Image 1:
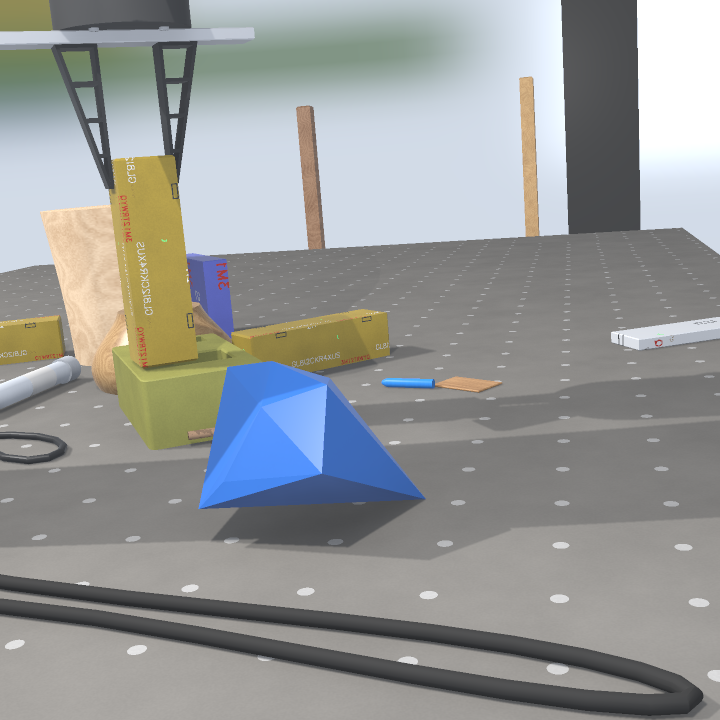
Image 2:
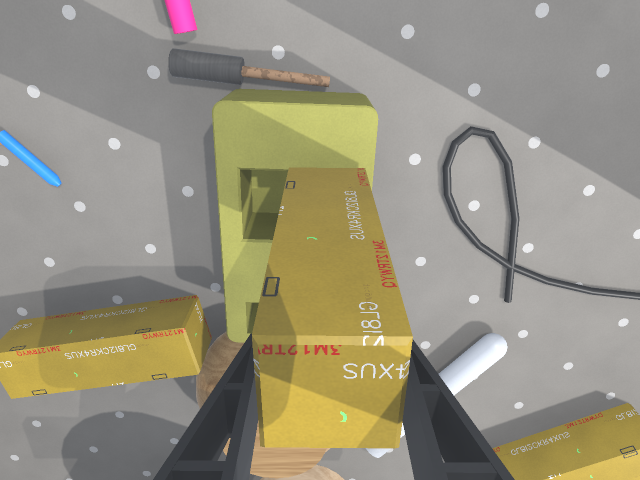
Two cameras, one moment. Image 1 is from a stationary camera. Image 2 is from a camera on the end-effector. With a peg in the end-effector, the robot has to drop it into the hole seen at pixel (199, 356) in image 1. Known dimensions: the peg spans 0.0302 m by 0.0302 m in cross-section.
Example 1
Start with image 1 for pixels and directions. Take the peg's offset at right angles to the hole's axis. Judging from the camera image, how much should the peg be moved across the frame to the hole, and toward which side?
19.0 mm toward the right

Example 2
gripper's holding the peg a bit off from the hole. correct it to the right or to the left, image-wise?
to the right

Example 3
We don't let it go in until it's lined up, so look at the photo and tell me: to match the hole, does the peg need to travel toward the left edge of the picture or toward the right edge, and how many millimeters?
Toward the right edge, 19.0 mm

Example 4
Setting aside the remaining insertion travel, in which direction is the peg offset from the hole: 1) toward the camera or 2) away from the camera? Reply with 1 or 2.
1

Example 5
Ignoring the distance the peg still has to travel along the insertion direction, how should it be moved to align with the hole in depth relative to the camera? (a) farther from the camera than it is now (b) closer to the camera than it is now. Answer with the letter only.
a

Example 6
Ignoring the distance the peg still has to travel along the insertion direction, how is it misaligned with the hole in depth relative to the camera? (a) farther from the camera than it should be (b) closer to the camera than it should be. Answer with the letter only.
b
